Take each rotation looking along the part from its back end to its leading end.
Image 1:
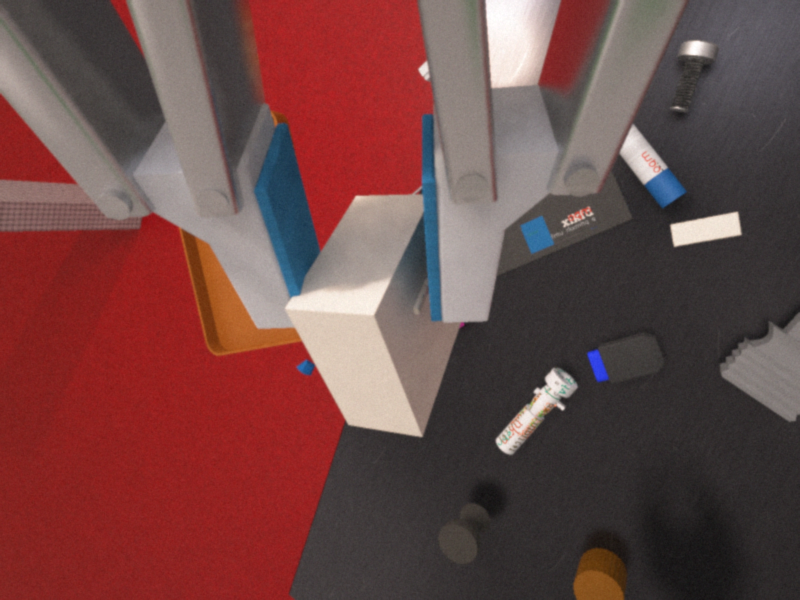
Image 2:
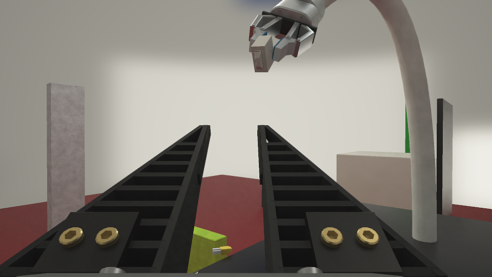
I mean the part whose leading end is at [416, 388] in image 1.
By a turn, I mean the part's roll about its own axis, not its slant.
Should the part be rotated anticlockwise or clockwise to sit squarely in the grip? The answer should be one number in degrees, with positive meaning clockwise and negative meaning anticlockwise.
-17
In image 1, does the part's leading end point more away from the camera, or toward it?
Away
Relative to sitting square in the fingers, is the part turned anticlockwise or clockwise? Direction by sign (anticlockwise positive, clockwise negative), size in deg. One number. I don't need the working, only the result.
-17
